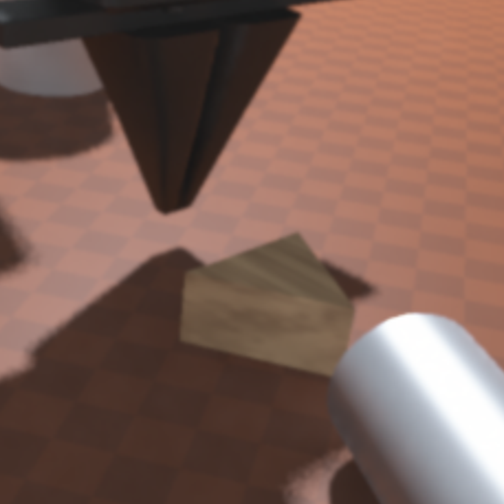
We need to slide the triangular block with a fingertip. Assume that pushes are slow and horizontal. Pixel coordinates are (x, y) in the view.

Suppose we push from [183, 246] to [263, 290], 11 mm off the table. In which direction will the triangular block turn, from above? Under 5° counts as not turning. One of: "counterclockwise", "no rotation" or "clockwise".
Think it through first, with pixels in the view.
In the view, it goes mostly right.
The center of mass is at [274, 303]. Projected to the push's height, it's at [275, 297].
The push's line passes through the center of mass.
Pushing right, through the center of mass, slides it with almost no turn.
Answer: no rotation
